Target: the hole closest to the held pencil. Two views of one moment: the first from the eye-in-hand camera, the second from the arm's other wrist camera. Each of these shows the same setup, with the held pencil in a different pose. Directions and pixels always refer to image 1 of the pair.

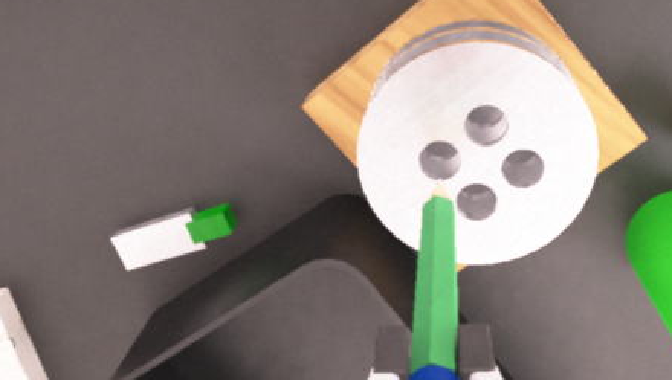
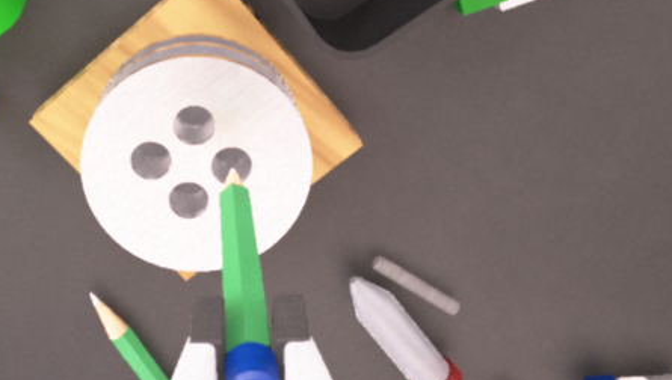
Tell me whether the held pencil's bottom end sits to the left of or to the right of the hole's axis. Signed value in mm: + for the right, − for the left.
0
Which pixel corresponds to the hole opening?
[439, 161]
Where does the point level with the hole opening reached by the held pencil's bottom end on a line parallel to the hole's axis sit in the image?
[440, 168]
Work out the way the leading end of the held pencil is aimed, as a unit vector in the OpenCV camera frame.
[0.07, -0.36, 0.93]
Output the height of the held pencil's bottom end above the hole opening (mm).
9

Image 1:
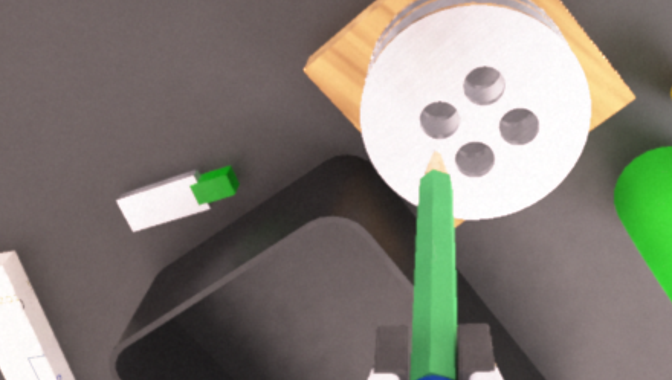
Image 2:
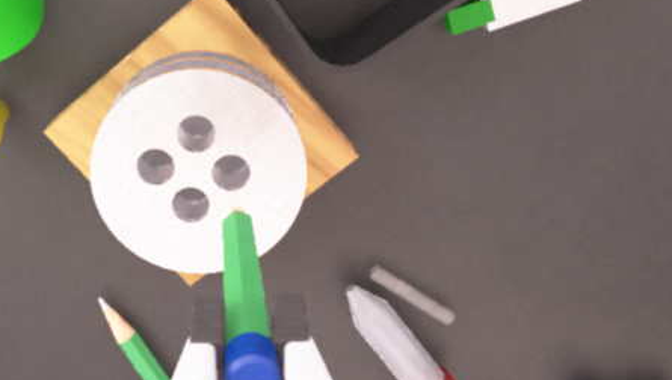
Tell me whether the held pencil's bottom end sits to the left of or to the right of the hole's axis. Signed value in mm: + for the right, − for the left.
-1
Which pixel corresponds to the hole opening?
[439, 120]
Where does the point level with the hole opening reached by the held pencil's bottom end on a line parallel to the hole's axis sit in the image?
[435, 116]
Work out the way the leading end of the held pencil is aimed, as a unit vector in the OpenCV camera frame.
[0.05, -0.48, 0.87]
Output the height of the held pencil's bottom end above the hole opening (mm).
24
